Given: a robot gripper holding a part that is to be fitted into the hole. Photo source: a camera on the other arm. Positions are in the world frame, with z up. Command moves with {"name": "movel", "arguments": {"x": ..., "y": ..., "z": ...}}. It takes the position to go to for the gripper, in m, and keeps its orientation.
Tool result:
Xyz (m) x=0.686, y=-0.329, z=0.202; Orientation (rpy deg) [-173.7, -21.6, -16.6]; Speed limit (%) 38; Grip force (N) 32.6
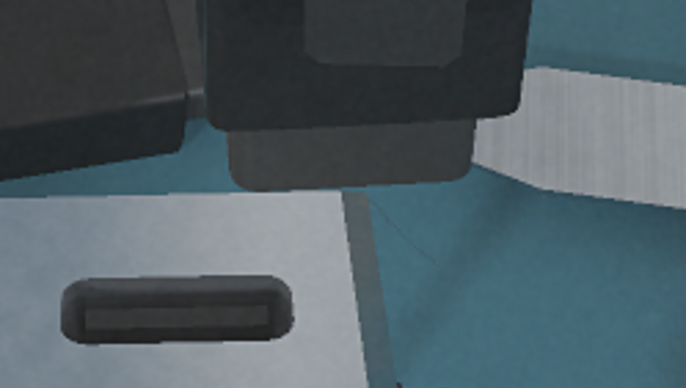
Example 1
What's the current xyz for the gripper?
x=0.686, y=-0.329, z=0.202
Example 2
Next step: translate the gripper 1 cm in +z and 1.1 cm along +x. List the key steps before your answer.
Now at x=0.686, y=-0.329, z=0.202
Move by x=0.011, y=0.000, z=0.010
x: 0.686 + 0.011 = 0.697
y: -0.329 + 0.000 = -0.329
z: 0.202 + 0.010 = 0.212
So: {"name": "movel", "arguments": {"x": 0.697, "y": -0.329, "z": 0.212}}
